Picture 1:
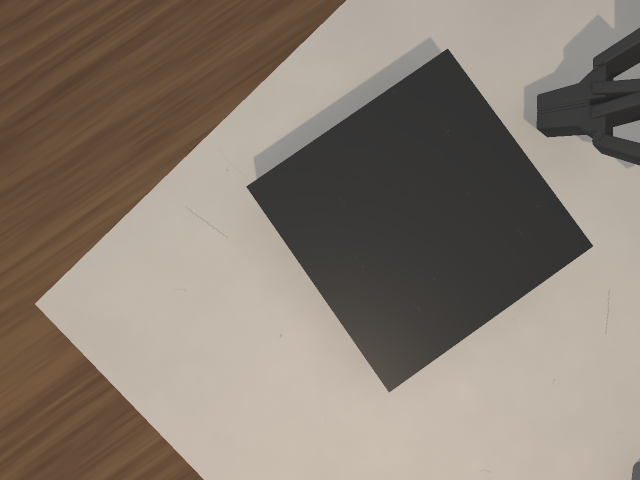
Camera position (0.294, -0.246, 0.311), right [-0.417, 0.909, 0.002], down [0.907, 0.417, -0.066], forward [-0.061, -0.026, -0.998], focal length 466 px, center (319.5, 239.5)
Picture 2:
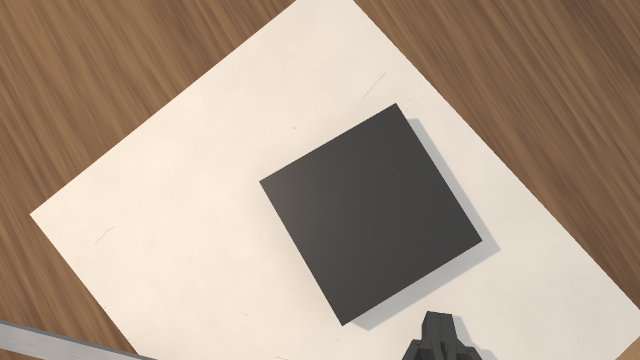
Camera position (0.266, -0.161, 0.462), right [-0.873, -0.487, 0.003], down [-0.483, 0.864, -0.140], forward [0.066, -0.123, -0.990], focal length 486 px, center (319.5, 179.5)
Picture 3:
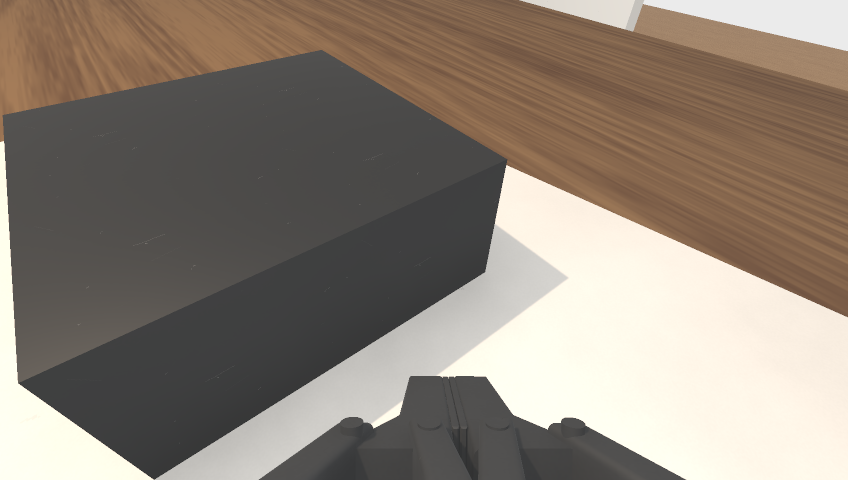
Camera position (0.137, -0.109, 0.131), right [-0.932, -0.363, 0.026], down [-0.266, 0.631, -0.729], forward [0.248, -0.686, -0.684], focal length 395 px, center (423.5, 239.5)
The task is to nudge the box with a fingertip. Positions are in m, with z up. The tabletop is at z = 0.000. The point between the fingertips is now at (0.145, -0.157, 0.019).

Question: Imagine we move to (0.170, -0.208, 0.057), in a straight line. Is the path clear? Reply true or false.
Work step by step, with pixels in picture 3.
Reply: Path of the gripper's tip: (447, 415) to (432, 186)
Height above the table: 0.019 m to 0.057 m
After 0.046 m, a finger hits the box at (403, 219).
Answer: false

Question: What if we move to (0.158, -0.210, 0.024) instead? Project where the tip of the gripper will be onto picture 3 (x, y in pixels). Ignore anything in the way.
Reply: (462, 265)

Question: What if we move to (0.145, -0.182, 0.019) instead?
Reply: (471, 343)

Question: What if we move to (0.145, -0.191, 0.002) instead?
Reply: (473, 349)

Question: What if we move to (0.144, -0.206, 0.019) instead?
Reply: (492, 291)
